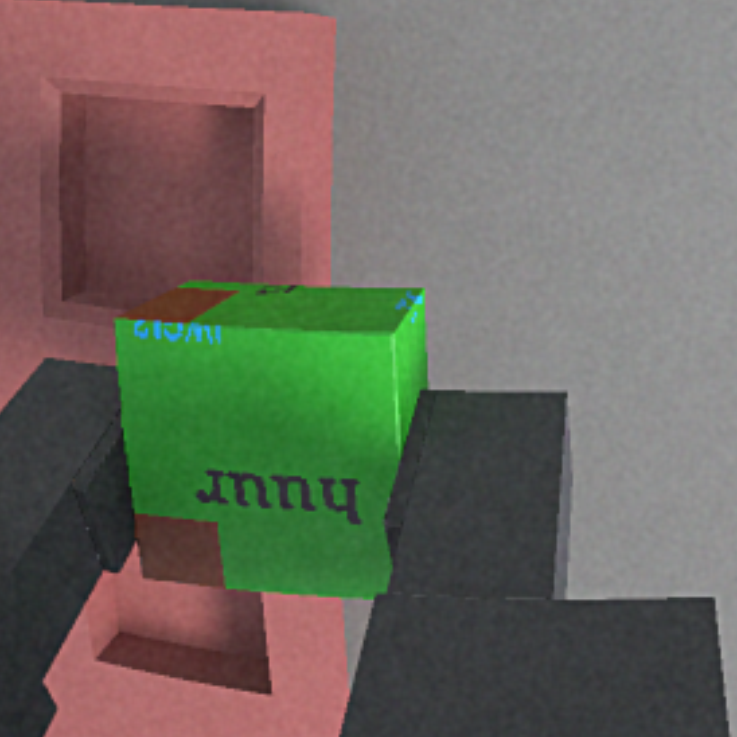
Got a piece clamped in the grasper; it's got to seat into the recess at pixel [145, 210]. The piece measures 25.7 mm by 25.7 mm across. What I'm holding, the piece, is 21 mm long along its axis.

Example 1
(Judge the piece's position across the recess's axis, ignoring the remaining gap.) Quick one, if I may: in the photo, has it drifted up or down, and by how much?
Down, 17.1 mm
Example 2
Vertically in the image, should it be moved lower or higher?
Higher
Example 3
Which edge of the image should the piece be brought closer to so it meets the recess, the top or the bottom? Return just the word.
top
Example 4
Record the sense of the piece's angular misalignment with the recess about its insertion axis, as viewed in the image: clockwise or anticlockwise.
anticlockwise
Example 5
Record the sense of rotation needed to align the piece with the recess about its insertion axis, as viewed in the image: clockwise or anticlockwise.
clockwise
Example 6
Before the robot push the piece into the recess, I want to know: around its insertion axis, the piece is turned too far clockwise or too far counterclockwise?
Too far counterclockwise
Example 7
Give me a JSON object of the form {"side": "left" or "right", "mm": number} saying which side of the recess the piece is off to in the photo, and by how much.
{"side": "right", "mm": 26.4}
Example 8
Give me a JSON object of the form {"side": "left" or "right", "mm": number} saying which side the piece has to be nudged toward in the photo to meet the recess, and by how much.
{"side": "left", "mm": 26.4}
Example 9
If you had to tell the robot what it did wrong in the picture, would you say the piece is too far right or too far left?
I'd say it's too far right.
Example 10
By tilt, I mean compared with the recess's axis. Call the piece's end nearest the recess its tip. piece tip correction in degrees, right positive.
2.5
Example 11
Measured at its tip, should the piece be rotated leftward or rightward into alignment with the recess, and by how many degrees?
Rightward, 2.5°
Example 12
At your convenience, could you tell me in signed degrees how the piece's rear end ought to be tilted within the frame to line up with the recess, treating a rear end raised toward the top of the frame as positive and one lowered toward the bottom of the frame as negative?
-1.6°
